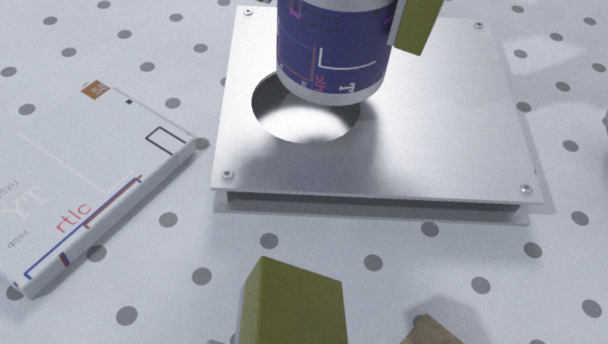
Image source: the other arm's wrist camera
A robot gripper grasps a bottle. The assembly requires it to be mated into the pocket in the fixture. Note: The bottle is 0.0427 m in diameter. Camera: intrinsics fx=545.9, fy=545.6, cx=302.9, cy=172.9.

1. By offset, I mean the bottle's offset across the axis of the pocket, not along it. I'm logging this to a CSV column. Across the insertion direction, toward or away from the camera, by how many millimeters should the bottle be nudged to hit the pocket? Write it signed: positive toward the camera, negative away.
6.7
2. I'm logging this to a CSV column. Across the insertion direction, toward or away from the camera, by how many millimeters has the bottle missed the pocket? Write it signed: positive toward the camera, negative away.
-6.7
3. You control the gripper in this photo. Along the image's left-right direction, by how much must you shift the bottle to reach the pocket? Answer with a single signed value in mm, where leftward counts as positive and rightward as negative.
+8.1 mm
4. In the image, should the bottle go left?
Yes
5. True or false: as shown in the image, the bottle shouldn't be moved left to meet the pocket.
False
